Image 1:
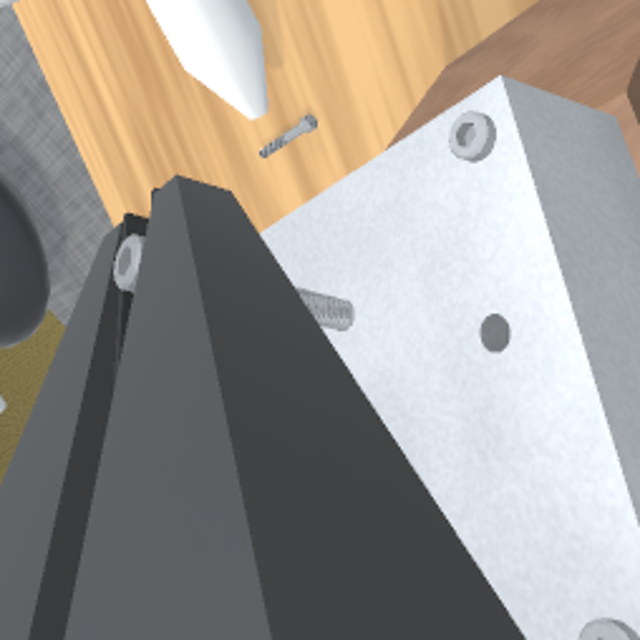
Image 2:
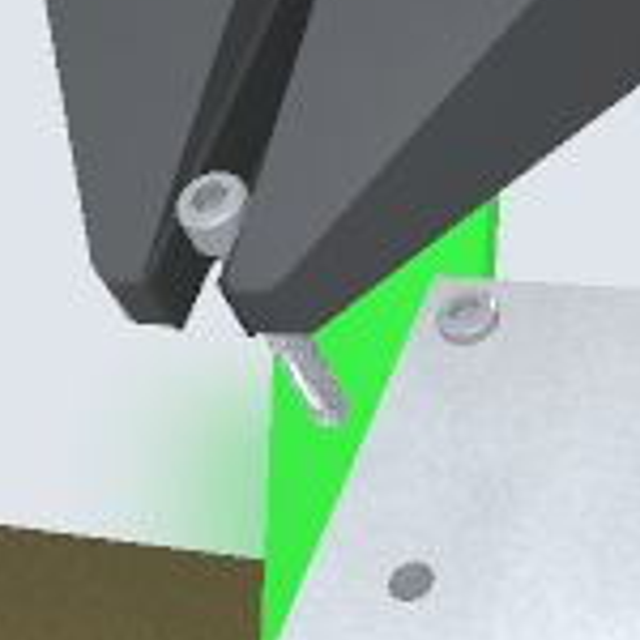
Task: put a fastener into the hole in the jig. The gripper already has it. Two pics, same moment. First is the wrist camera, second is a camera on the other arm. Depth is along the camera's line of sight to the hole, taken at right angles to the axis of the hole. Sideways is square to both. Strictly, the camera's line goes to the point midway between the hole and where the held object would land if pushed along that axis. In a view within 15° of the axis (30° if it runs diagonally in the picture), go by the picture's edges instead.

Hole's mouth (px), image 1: (494, 333)
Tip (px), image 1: (345, 316)
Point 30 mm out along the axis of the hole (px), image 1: (261, 291)
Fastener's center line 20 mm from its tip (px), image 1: (158, 269)
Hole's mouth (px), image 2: (411, 581)
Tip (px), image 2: (331, 412)
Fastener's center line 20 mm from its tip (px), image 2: (228, 231)
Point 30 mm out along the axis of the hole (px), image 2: (289, 341)
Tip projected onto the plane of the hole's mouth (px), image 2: (410, 569)
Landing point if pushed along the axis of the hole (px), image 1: (500, 342)
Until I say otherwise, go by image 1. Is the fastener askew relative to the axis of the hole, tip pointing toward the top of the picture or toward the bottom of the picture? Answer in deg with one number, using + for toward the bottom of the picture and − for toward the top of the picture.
3.4
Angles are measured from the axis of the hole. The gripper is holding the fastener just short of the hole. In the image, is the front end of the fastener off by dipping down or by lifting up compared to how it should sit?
down
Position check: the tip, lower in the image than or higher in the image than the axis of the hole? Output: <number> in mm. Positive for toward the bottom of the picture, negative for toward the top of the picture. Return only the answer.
1
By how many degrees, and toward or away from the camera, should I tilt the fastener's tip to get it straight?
2.4 degrees, away from the camera.
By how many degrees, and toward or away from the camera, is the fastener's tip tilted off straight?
2.4 degrees, toward the camera.
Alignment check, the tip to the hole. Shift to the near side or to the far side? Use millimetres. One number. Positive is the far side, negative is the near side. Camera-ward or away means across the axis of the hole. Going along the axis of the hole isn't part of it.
1
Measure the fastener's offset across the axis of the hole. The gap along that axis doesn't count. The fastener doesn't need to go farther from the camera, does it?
Yes, it does.
